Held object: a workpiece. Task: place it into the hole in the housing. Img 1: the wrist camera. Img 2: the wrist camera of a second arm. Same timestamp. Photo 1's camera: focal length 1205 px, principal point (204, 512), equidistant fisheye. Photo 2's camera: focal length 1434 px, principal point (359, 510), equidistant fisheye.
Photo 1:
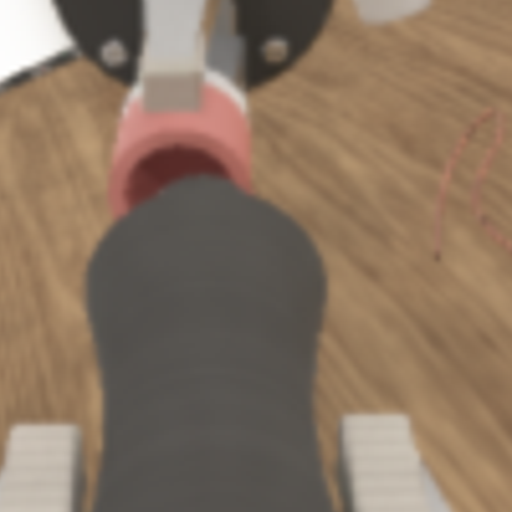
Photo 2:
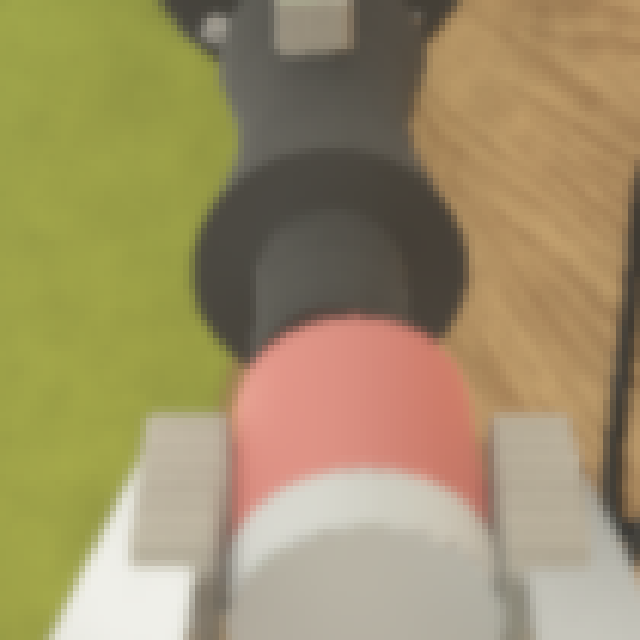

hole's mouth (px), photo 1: (179, 194)
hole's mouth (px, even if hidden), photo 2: (353, 417)

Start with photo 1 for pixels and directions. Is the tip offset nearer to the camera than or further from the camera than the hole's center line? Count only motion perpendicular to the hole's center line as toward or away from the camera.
nearer

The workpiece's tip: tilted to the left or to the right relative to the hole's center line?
left
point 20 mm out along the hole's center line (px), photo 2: (346, 285)
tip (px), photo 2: (334, 371)
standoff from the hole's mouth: 11.2 mm
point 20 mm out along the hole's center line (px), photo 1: (173, 269)
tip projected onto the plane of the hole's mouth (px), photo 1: (205, 185)
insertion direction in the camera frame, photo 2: [0.04, 0.66, -0.75]
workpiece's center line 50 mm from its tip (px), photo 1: (211, 483)
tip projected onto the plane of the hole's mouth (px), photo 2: (337, 450)

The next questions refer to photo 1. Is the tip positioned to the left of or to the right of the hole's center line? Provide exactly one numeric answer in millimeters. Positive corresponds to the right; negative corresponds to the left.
3.3
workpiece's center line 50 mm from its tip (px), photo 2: (325, 137)
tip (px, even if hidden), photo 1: (203, 224)

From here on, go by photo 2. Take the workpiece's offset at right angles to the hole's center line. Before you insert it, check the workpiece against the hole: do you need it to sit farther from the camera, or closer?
Closer
